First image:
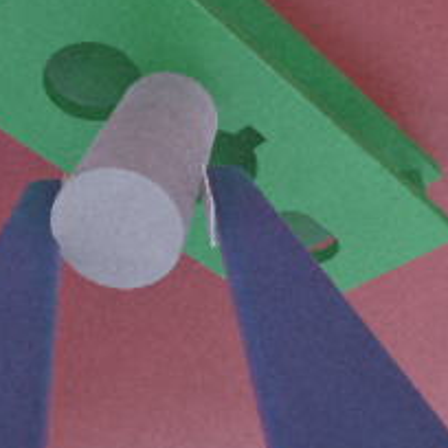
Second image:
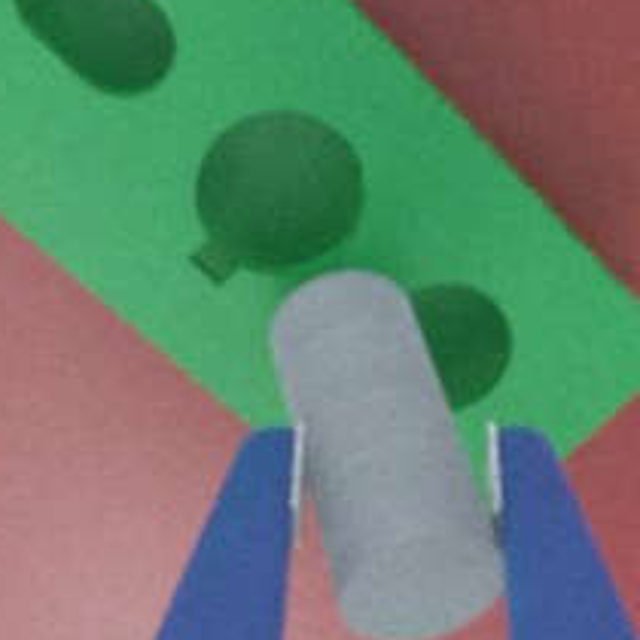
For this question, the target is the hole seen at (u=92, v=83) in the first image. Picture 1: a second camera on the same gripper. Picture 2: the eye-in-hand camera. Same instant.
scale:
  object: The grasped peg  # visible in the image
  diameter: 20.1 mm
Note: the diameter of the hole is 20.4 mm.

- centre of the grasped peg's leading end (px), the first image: [167, 119]
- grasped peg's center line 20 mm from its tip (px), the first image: [149, 159]
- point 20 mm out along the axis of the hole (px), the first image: [80, 151]
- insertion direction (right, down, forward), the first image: [0.07, -0.69, 0.72]
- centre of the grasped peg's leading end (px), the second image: [341, 328]
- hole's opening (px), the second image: [444, 349]
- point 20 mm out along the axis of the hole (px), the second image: [467, 405]
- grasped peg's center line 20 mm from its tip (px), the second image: [373, 429]
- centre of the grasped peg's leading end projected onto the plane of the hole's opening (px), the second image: [338, 316]
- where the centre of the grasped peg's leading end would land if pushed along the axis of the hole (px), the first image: [168, 105]

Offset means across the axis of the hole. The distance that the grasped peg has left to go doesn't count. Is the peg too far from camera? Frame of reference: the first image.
Yes

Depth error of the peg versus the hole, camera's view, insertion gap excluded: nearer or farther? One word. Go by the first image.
farther

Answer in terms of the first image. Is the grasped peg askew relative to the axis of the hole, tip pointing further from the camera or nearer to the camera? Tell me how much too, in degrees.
further, 19°

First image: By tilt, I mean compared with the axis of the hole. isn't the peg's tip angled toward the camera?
no

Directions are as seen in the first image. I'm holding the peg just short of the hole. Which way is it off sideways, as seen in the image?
Right.

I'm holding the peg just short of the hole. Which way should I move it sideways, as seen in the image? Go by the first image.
Left.

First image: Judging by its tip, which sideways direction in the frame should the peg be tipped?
Left

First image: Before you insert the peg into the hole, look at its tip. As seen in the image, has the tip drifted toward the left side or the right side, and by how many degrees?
The right side, 10 degrees

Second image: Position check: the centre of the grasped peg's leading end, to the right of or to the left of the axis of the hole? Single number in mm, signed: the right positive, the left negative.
-12.8

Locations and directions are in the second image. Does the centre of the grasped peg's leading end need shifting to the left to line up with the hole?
no
